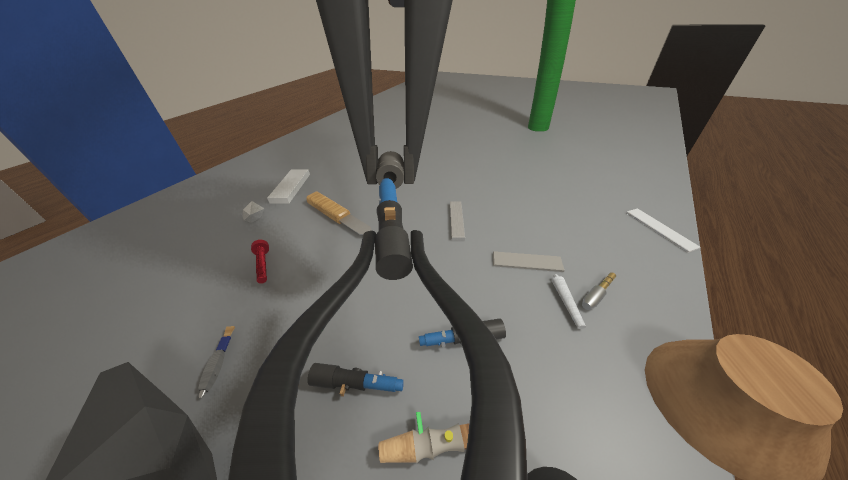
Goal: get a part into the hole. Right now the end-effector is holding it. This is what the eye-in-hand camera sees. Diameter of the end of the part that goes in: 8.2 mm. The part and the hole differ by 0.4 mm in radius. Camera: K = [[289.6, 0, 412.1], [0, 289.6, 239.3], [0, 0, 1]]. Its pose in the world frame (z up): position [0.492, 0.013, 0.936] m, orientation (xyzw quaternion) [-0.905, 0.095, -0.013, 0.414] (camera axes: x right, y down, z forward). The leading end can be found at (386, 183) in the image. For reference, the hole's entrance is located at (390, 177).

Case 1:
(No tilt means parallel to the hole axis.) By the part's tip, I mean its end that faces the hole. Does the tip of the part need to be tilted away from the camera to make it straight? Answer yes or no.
yes
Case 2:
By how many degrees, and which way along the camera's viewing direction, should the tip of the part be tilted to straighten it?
3° away from the camera
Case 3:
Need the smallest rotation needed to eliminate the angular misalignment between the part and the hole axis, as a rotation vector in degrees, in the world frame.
[-3, 0, -5]
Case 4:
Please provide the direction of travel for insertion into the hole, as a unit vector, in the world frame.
[0.15, 0.99, -0.04]
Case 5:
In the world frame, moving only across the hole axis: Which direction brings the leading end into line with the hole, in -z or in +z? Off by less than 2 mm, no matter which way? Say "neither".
-z
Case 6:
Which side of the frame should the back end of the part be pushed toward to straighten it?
Left
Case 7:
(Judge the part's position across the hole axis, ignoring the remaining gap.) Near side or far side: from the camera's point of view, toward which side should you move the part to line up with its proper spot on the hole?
Far side
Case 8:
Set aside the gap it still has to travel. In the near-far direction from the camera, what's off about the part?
It's too near the camera.
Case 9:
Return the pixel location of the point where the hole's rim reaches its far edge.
(389, 183)
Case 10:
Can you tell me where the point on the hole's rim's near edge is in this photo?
(390, 171)
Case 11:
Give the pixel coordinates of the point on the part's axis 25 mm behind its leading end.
(388, 206)
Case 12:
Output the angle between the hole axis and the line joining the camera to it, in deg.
26
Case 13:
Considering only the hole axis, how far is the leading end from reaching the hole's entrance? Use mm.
15.8 mm
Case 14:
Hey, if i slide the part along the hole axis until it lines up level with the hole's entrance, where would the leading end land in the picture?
(387, 172)
